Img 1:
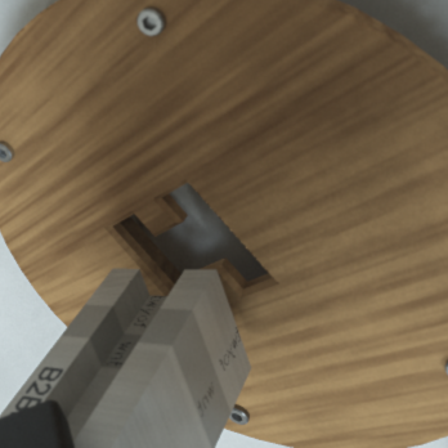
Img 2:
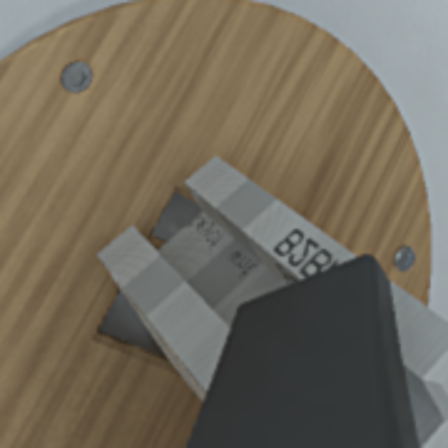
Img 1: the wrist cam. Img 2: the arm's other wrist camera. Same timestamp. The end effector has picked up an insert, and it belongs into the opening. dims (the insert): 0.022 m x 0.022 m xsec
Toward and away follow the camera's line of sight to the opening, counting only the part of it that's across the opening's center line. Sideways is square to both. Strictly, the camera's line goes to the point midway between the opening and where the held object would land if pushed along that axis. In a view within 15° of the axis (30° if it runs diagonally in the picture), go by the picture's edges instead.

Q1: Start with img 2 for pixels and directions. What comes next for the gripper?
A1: Tilt the insert's tail end 3° up in the image, pivoting on its leading end. Turn it 25° counterclockwise, as seen from its tail end. Move the insert 3.5 mm down in the image and 8.8 mm farther from the camera. Then push it straight in.
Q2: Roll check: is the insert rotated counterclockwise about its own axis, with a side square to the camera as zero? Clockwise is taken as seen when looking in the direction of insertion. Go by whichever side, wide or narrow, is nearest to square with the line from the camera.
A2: no
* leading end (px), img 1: x=182, y=313
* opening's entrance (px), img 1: x=185, y=253
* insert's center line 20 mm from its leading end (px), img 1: x=138, y=385
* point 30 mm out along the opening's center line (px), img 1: x=112, y=363
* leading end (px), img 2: x=189, y=252
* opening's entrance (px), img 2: x=195, y=288
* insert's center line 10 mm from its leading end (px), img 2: x=216, y=278
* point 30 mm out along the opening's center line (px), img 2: x=285, y=364
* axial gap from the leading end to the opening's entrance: 6.4 mm
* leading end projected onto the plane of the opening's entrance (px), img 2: x=173, y=240
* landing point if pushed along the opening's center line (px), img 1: x=195, y=291
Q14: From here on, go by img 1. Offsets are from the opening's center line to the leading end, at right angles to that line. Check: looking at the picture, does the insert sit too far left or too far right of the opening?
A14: Too far right
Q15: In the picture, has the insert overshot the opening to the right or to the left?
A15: It has overshot to the right.
